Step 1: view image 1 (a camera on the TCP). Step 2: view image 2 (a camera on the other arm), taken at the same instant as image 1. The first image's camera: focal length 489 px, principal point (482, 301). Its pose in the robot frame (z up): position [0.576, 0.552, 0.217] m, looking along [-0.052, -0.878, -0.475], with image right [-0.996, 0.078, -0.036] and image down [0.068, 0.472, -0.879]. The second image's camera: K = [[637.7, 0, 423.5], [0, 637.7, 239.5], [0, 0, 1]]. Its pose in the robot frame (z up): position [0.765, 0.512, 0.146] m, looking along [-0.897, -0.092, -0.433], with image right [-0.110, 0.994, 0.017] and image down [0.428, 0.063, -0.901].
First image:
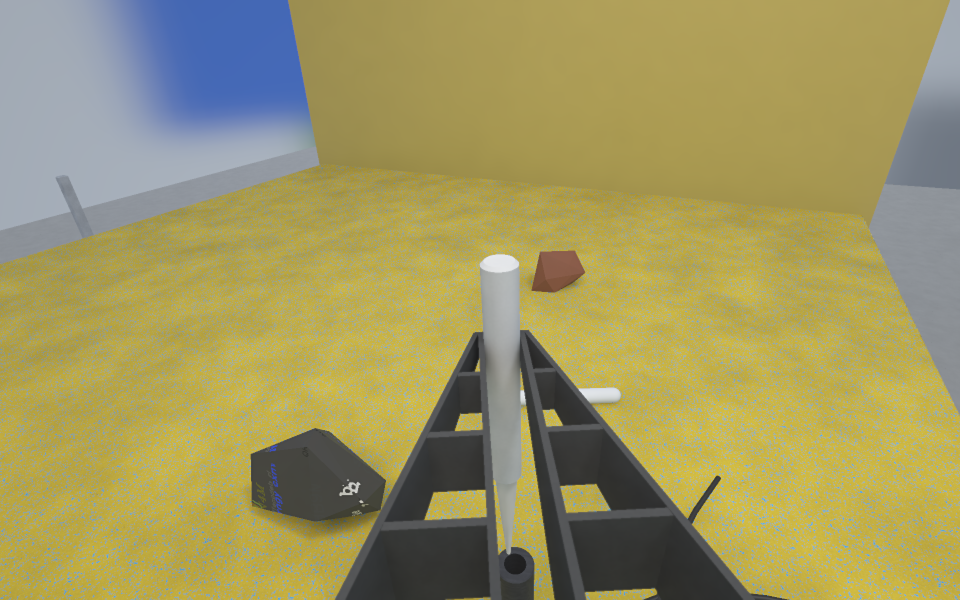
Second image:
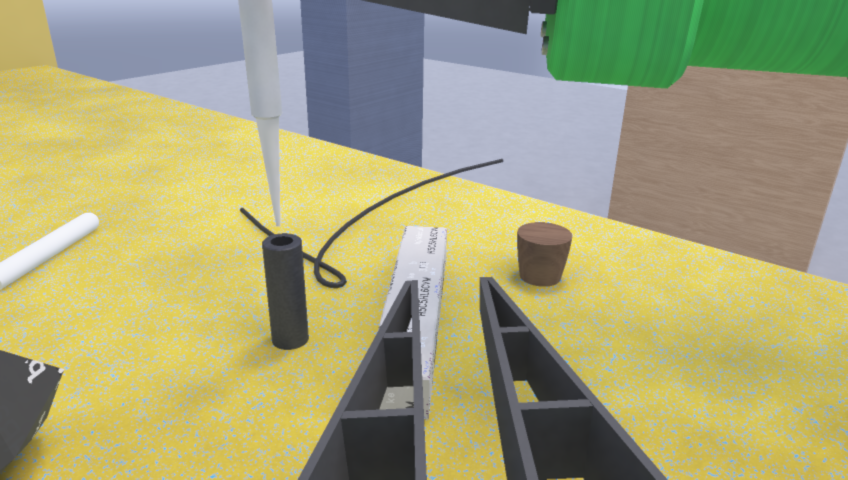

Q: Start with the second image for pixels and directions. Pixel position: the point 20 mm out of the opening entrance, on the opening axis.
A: (277, 190)

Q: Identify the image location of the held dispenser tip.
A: (278, 225)

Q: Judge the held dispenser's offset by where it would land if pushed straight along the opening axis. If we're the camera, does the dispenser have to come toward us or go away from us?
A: away from us

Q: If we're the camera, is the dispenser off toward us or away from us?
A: toward us

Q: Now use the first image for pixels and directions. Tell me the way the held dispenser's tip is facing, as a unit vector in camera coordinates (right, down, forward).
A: [0.05, 0.88, 0.47]

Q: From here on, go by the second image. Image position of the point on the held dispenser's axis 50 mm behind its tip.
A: (264, 86)

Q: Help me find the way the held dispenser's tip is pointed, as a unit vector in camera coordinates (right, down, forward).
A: [-0.01, 0.90, 0.44]

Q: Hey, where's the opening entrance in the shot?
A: (281, 241)

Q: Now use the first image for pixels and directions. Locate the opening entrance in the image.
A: (515, 563)

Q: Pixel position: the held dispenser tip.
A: (508, 552)

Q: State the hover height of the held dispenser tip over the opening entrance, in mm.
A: 7.2 mm

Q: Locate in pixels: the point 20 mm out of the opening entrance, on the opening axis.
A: (514, 528)

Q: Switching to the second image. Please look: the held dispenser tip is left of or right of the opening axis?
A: Left

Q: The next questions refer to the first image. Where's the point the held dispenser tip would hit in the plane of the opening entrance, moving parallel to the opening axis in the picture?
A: (508, 564)

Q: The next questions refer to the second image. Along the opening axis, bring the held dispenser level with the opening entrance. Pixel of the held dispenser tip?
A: (280, 243)

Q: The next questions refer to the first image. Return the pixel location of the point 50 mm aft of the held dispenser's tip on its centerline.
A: (505, 451)

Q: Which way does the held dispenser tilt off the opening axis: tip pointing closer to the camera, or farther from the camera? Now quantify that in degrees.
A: 0°
